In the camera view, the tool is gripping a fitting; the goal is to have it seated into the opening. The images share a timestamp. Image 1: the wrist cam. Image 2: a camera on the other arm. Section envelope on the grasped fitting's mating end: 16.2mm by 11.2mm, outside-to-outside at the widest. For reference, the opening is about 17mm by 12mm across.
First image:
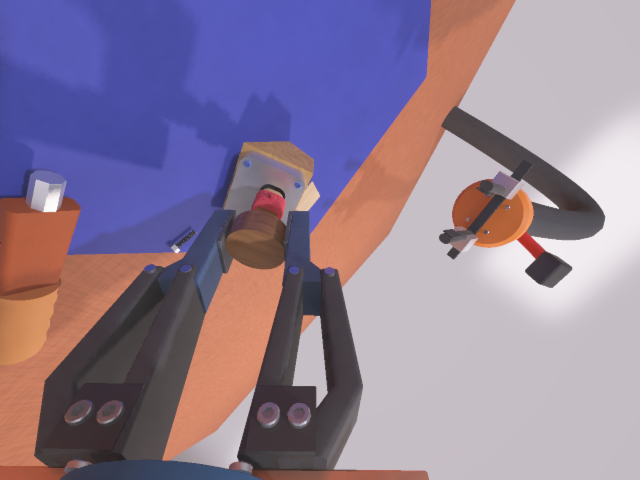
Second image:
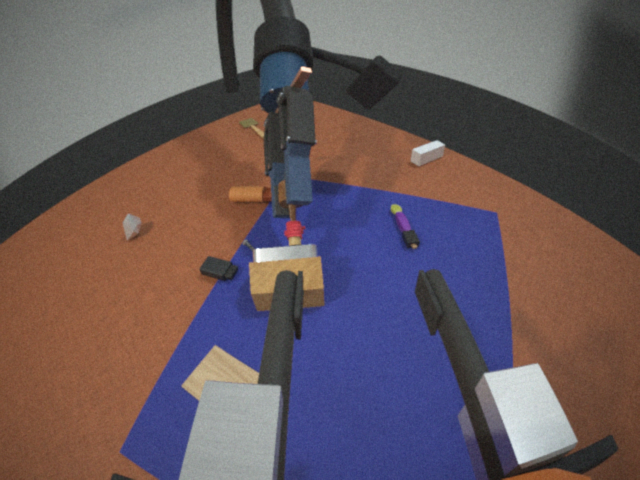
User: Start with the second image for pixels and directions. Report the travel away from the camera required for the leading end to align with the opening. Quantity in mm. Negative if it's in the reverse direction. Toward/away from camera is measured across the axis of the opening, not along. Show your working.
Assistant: The second image: leading end at [295, 246], opening at [295, 249]
The first image: leading end at [271, 196], opening at [272, 194]
Let g be the gap along the axis, d the offset away from the second image's camera, and s the offset to the right in the second image
s ≈ 0.0 mm
In the second image it looks 3.4 mm out along the axis: 0.98 g - 0.18 d = 3.4
In the first image it looks 0.2 mm across the axis (right is positive): -1.0 d + 0.05 s = 0.2
Solving: g = 3.4 mm, d = -0.2 mm
So: 0.2
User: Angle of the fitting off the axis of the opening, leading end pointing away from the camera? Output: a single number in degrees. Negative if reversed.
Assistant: 0
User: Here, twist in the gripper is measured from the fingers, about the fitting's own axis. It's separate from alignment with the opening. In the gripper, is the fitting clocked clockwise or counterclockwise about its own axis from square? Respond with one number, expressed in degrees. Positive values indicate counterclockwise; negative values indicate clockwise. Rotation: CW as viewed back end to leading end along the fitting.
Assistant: -24
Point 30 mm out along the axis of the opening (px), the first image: [265, 216]
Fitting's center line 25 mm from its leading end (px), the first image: [266, 214]
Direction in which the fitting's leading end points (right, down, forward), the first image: [0.00, -0.58, 0.82]
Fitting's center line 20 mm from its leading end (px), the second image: [293, 225]
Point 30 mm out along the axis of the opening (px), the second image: [293, 219]
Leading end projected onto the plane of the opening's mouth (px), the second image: [295, 249]
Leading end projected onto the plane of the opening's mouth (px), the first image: [272, 194]
